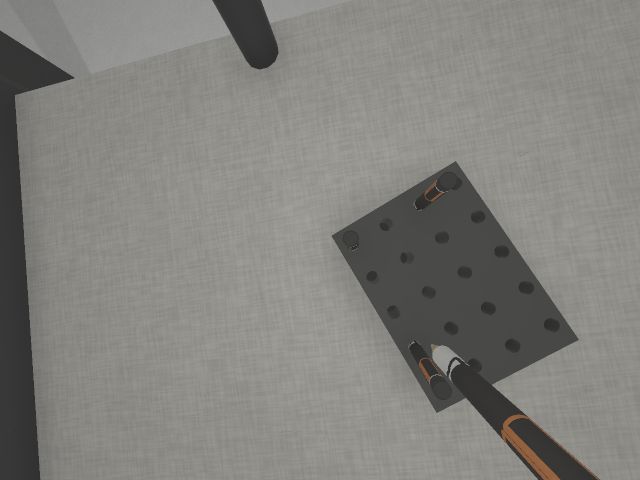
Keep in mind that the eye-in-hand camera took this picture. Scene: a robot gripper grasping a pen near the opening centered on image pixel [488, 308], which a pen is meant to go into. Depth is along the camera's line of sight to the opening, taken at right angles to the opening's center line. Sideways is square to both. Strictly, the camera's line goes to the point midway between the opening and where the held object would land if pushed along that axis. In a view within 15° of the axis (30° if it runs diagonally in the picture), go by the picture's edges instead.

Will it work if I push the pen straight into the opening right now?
No. Swing the pen's tail end 6 degrees toward the viewer, pivoting on its leading end. Shift the pen 42.1 mm toward the top of the picture and 56.1 mm away from the viewer. Then push it straight in.
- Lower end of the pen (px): (431,345)
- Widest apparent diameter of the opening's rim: 15 px
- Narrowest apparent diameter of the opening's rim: 14 px
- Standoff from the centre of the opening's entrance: 88.9 mm
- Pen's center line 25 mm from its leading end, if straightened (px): (445,361)
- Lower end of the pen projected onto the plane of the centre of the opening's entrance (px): (405,313)
